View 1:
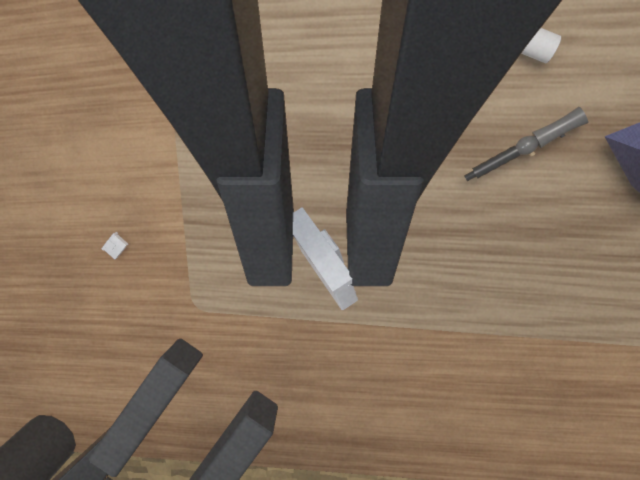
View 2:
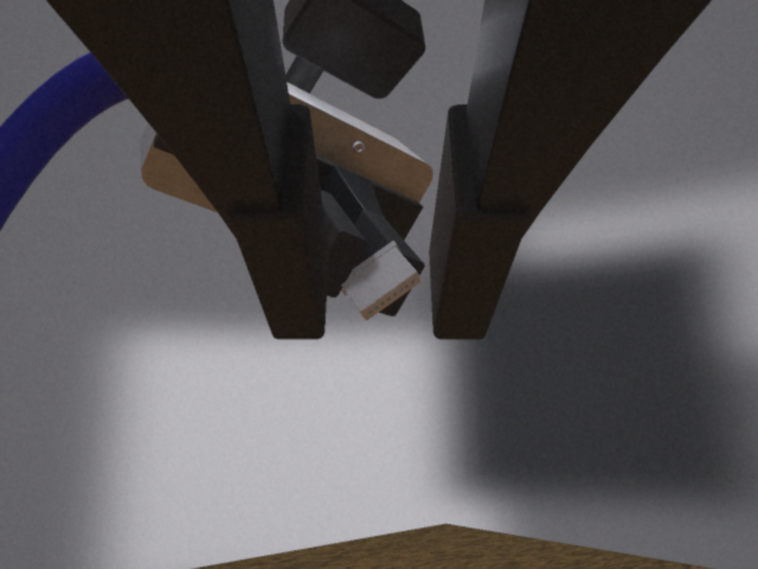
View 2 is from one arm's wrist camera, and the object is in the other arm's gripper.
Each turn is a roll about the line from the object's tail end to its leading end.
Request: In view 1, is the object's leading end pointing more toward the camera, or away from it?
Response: Away

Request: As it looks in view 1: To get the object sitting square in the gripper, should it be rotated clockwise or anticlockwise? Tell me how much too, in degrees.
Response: 32° clockwise

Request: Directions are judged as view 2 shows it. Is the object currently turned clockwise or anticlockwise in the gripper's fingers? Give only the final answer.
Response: Clockwise
